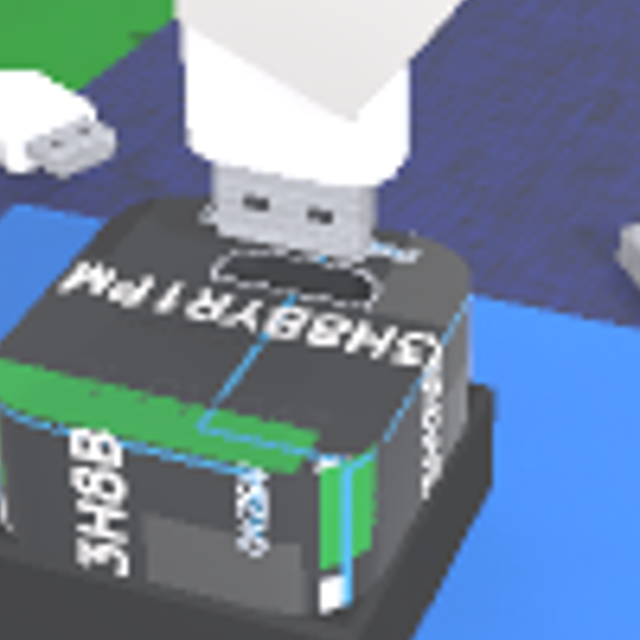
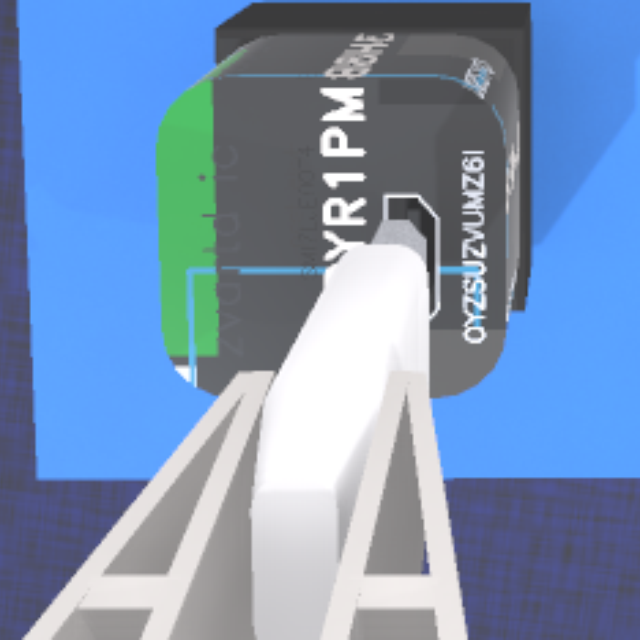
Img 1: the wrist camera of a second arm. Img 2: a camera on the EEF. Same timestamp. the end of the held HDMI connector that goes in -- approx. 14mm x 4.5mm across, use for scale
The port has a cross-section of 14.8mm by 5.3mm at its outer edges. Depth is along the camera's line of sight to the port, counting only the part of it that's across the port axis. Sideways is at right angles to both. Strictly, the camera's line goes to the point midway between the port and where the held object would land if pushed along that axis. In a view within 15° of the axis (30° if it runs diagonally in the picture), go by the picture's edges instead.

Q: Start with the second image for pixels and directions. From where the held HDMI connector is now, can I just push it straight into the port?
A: Yes. It's lined up and straight, so push it straight in.
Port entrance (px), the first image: (299, 275)
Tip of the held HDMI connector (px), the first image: (298, 237)
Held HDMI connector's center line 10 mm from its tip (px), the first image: (296, 141)
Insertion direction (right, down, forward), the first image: [0.01, 0.85, 0.52]
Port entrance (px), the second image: (412, 263)
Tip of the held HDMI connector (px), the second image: (405, 284)
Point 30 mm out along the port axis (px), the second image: (324, 490)
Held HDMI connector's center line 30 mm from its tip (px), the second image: (308, 535)
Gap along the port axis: 4 mm
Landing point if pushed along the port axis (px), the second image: (413, 262)
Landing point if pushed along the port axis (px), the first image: (298, 274)

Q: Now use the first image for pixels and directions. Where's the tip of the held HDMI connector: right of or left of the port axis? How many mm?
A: 0 mm
